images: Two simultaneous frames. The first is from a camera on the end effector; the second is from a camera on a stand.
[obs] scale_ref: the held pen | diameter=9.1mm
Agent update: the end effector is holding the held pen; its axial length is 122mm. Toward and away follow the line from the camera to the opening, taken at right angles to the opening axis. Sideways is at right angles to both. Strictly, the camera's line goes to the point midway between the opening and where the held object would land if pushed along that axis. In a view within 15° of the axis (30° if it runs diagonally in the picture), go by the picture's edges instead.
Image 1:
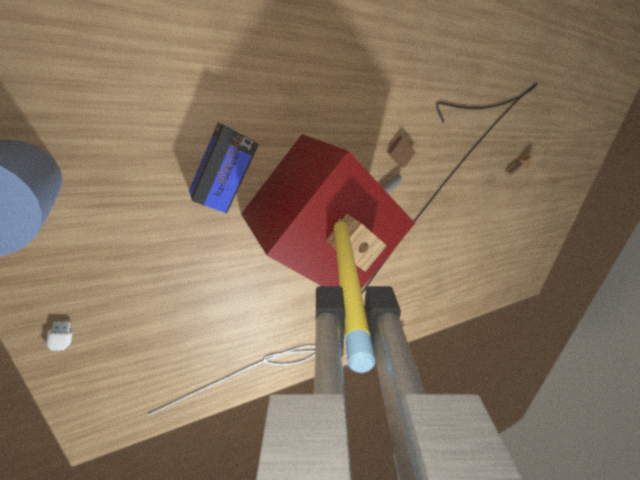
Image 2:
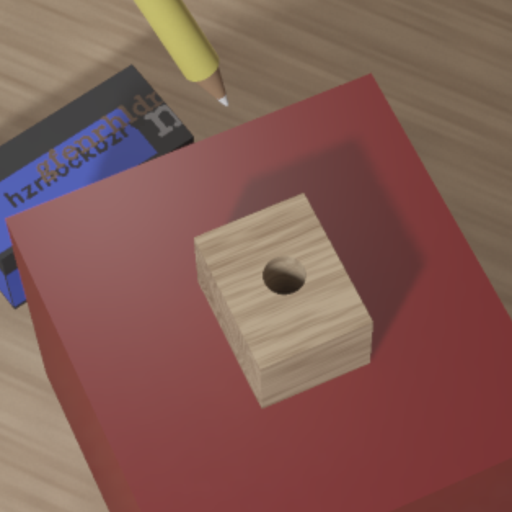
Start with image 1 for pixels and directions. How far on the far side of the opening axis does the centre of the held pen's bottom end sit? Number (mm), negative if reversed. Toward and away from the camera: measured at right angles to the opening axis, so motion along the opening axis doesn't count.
-43.4

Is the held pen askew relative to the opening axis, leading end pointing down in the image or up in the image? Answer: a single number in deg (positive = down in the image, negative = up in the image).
-16.4

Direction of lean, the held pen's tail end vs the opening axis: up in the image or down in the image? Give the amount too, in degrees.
Down, 16.4°

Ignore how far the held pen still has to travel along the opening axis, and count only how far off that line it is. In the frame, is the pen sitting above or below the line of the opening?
Above

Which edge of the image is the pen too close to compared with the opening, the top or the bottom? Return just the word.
top

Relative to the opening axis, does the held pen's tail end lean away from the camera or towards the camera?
Towards

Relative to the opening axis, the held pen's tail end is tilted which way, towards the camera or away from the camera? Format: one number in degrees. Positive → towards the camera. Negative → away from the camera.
20.2
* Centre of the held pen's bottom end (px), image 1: (339, 219)
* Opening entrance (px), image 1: (363, 247)
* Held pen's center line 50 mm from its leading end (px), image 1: (345, 255)
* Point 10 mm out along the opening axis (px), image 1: (370, 253)
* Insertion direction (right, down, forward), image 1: [-0.44, -0.43, 0.79]
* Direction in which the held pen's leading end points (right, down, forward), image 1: [0.00, -0.45, 0.89]
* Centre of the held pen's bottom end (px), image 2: (226, 104)
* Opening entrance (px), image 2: (284, 275)
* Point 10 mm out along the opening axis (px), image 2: (284, 254)
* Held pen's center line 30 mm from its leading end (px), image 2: (170, 19)
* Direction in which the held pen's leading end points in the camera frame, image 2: [0.39, 0.54, 0.75]
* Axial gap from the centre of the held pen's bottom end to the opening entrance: 8.0 mm
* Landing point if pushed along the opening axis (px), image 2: (227, 122)
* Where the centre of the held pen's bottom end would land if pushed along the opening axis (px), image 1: (334, 215)
